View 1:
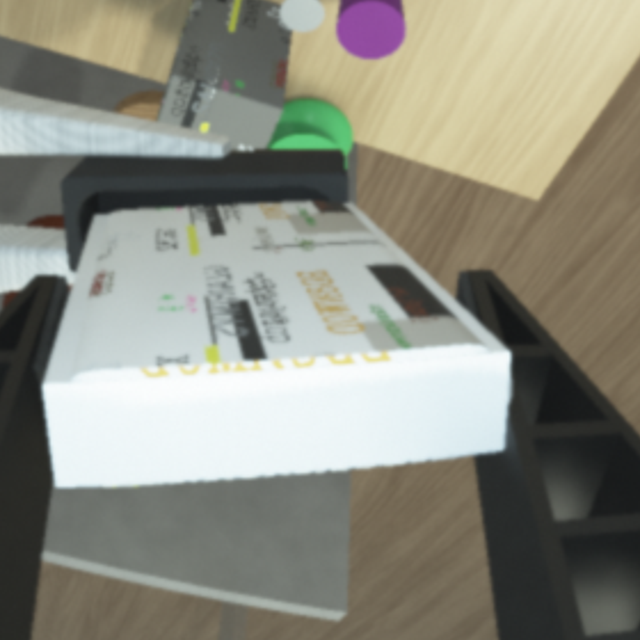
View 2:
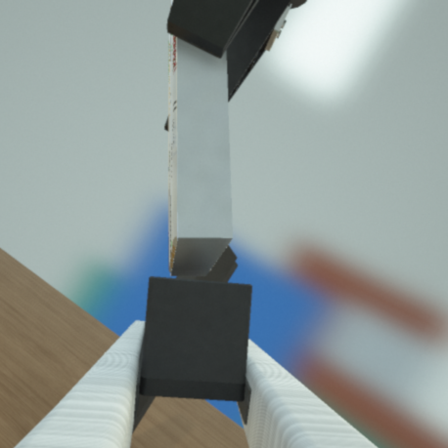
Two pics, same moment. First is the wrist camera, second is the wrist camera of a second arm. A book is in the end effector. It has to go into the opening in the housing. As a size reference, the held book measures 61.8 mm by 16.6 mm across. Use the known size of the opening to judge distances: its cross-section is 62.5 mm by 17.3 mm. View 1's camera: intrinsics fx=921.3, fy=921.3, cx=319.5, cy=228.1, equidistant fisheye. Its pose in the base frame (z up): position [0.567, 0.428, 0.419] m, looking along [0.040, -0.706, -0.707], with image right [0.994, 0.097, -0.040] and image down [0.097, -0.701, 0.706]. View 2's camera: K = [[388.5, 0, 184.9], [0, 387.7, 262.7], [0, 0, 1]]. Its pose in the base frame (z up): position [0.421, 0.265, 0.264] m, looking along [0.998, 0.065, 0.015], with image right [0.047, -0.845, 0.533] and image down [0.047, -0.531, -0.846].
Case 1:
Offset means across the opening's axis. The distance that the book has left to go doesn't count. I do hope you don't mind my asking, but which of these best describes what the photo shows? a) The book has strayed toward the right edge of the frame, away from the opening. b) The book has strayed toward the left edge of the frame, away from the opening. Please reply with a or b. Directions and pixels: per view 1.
a

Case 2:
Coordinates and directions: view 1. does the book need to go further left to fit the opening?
yes

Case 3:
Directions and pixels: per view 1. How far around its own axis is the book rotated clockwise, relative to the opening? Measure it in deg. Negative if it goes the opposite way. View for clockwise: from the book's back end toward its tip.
0

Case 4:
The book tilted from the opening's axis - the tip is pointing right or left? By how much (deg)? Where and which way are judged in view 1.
left, 7°

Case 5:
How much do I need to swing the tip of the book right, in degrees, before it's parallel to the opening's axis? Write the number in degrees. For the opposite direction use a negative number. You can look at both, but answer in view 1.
7

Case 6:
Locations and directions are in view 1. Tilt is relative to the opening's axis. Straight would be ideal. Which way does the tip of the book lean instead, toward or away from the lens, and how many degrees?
Away from the lens, 7°

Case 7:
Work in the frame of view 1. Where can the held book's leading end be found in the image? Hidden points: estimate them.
(227, 238)

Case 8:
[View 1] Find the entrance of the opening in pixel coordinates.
(203, 225)

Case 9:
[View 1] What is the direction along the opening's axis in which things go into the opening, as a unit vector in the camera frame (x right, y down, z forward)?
[-0.01, -0.30, 0.95]

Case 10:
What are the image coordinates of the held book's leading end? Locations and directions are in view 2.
(194, 261)

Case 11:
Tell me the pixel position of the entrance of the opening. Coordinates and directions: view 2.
(190, 279)

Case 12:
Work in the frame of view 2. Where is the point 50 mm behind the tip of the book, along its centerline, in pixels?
(192, 128)

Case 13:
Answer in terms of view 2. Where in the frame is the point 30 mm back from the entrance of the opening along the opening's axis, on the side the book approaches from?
(197, 188)

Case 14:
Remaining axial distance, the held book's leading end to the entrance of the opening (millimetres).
6.3 mm

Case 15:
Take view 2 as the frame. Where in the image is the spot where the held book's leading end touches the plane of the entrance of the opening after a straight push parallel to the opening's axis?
(193, 279)

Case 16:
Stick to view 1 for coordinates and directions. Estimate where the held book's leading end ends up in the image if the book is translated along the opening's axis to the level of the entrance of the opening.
(230, 230)

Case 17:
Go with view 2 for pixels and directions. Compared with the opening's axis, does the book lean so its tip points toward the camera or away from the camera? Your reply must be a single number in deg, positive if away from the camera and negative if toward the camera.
-9

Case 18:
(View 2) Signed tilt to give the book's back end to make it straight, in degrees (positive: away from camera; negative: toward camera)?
-9°
